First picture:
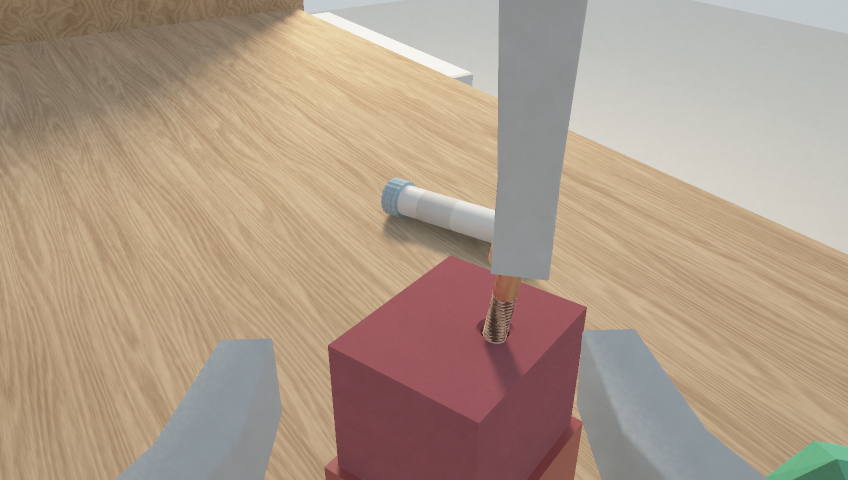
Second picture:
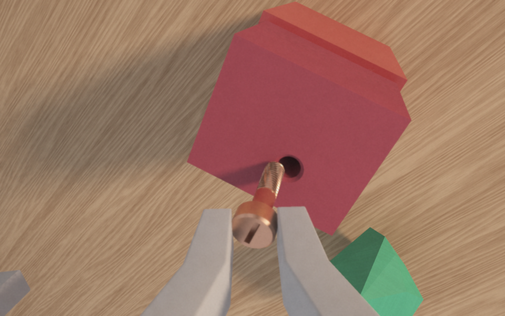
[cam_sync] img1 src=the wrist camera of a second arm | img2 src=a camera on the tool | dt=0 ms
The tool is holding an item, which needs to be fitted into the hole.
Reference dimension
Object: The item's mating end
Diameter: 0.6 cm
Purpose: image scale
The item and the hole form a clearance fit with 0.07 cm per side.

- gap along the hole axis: 0.5 mm
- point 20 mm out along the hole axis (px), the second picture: [275, 203]
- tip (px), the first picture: [494, 336]
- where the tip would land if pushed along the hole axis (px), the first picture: [494, 338]
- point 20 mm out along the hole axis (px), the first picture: [499, 260]
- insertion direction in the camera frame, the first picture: [0.00, 0.86, 0.50]
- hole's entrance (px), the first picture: [495, 328]
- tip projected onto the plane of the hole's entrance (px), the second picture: [275, 168]
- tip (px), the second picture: [275, 169]
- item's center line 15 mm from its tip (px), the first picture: [506, 287]
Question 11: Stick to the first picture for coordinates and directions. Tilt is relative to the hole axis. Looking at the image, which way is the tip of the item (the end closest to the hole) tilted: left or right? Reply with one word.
left
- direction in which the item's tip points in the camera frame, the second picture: [0.25, -0.54, 0.81]
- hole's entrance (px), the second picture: [288, 168]
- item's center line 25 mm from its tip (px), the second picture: [254, 225]
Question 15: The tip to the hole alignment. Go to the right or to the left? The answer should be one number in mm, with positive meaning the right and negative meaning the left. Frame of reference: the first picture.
0.1
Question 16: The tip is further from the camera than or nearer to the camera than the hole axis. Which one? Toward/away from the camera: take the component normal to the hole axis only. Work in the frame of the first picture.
nearer
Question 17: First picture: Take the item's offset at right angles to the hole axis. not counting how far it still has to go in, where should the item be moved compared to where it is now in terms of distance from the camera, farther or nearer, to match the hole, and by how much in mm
farther, 3.9 mm
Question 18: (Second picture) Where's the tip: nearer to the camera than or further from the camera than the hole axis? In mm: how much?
further, 1.5 mm
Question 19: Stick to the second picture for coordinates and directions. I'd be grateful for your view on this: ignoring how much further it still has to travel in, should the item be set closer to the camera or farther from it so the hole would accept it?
closer
